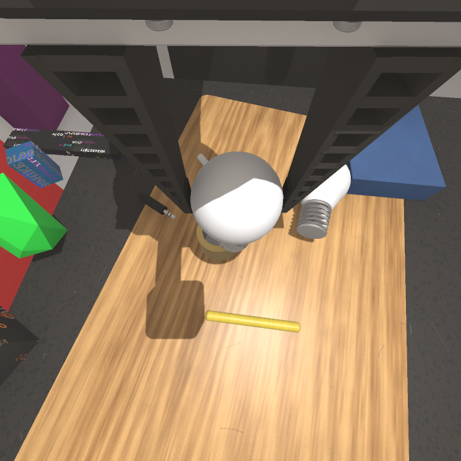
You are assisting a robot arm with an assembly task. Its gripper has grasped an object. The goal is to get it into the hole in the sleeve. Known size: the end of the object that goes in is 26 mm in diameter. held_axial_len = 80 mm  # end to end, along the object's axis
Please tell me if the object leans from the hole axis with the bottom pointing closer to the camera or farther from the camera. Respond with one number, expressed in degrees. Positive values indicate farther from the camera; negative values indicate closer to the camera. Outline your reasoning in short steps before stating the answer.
Bottom at [233, 237]
50 mm back along its center line: [236, 204]
If it were straight, that would be at [236, 204]
The difference has a component of 0.0 px closer to the camera
At about 1.57 px/mm, that's 0.0 / 1.57 = 0.0 mm
Its tail end leans asin(0.0 / 50) = 0° that way
Answer: 0
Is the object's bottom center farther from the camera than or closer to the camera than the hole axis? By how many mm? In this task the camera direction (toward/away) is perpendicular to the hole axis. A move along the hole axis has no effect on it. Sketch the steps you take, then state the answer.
Bottom at [233, 237], hole at [218, 230]
Gap along the axis ≈ 11.8 mm
Pushed straight in, it lands at [233, 242]
Its miss has a component of 12.1 px closer to the camera
Scale that way ≈ 1.12 px/mm
Offset = 12.1 / 1.12 = 10.8 mm
Answer: 10.8 mm closer
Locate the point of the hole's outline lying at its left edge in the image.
[202, 230]
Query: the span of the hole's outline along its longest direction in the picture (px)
32
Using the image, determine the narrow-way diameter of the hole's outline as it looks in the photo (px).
30
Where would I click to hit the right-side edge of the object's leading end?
[249, 236]
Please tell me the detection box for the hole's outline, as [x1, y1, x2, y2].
[202, 216, 234, 245]
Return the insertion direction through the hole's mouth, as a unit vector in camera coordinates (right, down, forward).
[-0.01, 0.39, 0.92]
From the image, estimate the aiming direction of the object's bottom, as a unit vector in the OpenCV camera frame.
[-0.01, 0.39, 0.92]
